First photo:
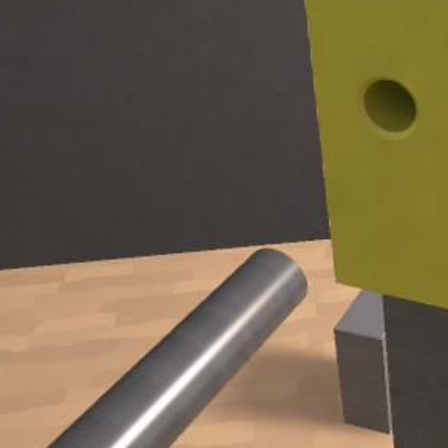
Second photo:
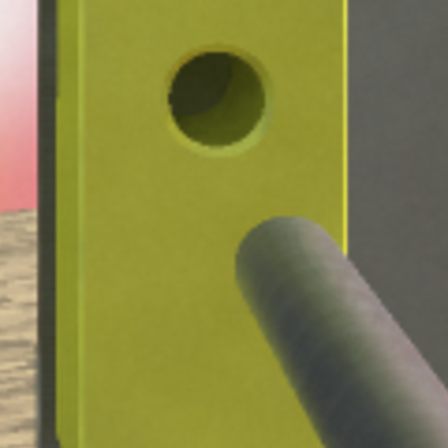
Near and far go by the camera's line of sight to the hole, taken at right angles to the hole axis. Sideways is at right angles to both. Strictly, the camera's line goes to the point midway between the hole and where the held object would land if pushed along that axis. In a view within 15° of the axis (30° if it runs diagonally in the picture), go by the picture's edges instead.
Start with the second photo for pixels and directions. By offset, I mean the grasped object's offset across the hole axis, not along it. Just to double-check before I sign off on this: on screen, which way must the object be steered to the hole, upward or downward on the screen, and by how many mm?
Upward, 8.7 mm
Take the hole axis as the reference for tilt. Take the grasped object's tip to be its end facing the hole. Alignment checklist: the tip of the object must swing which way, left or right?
left
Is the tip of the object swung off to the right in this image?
Yes.
